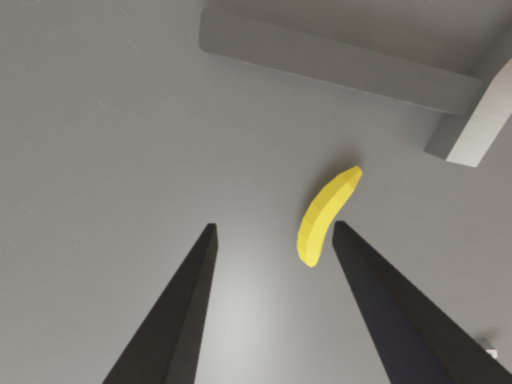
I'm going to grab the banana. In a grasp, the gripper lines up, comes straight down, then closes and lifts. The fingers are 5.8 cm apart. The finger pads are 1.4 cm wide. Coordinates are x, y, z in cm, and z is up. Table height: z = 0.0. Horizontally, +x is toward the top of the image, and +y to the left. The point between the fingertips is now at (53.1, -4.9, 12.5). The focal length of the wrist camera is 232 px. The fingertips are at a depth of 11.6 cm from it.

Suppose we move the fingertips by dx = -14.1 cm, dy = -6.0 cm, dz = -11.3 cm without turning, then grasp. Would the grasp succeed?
No.

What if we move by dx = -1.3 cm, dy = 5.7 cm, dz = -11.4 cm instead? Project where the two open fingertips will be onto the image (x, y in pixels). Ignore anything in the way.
(175, 175) and (236, 174)

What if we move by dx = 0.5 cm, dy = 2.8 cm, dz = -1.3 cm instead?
(168, 213) and (275, 211)
